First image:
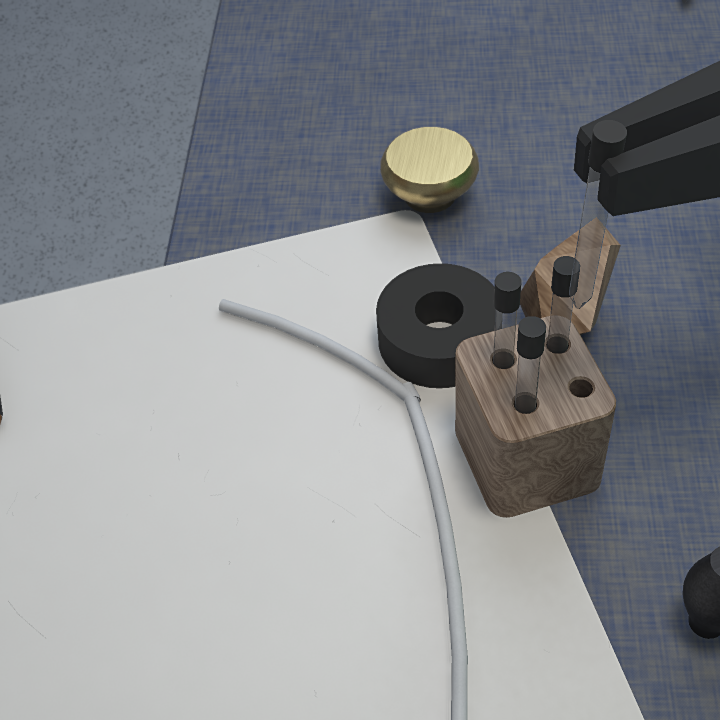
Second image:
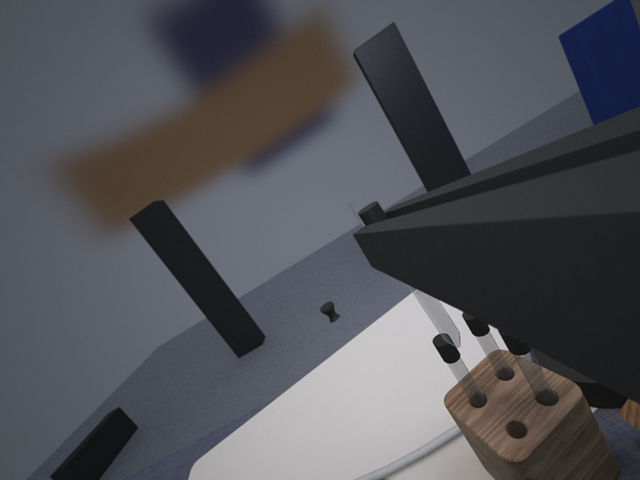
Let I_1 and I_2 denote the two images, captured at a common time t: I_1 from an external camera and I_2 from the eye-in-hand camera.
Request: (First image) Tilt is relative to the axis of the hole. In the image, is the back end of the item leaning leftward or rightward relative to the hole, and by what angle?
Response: Rightward, 2°
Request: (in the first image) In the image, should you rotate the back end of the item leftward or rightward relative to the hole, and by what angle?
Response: Leftward, 2°
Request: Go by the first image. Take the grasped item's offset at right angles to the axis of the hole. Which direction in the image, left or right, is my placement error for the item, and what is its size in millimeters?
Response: Left, 5.1 mm
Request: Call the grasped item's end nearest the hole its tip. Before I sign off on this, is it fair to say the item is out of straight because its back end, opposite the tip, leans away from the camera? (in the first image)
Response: No
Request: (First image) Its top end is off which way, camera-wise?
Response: Toward the camera.
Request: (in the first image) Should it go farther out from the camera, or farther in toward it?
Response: Farther out from the camera, 3.9 mm.
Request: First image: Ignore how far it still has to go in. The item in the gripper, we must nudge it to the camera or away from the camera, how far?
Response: Away from the camera, 3.9 mm.
